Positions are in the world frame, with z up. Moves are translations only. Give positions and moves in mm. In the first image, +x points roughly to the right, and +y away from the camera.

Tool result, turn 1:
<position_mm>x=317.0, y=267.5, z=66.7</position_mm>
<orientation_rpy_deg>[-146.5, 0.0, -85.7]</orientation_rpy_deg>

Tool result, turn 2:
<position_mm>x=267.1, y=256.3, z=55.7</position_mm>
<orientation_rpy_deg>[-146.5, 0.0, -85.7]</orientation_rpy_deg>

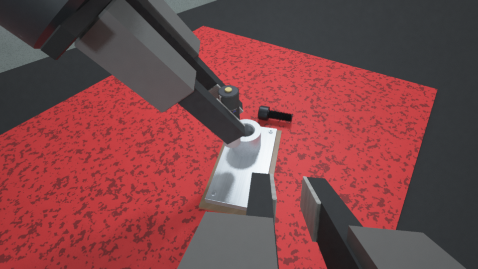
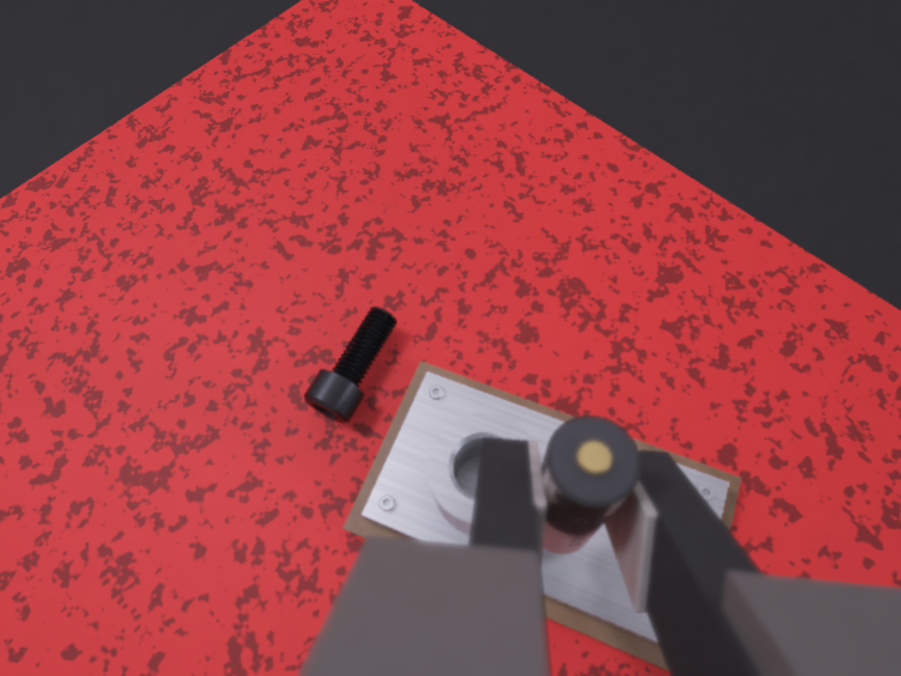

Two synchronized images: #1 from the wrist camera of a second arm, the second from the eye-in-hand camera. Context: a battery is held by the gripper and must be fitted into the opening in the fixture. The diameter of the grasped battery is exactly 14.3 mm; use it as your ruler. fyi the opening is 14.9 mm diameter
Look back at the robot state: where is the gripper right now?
x=267.1, y=256.3, z=55.7
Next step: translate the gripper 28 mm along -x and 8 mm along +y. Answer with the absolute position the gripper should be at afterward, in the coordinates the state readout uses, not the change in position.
x=239.1, y=264.3, z=55.7
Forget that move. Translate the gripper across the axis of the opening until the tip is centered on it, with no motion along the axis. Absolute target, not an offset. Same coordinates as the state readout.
x=277.8, y=275.3, z=55.7
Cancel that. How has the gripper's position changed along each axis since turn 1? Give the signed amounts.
x=-49.9, y=-11.2, z=-11.0
